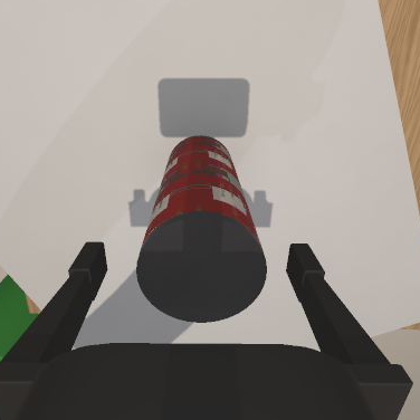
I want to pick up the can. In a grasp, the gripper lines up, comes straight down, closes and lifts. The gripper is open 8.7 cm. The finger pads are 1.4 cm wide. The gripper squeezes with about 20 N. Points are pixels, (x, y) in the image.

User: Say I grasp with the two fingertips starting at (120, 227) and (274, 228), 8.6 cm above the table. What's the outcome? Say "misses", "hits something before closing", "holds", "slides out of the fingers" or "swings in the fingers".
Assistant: holds
